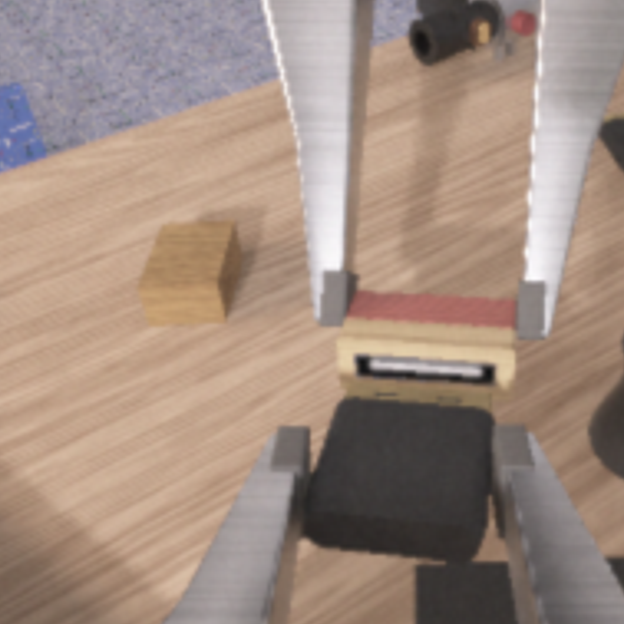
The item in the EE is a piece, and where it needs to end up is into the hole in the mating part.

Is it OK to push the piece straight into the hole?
Yes. It's lined up and straight, so push it straight in.
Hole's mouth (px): x=424, y=370
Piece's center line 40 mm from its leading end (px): x=392, y=522
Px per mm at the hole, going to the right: 4.2
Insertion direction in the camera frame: [0.15, -0.45, 0.88]
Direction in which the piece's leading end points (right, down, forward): [0.16, -0.46, 0.88]
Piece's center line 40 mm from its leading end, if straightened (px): x=395, y=522
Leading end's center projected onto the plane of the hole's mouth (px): x=424, y=369
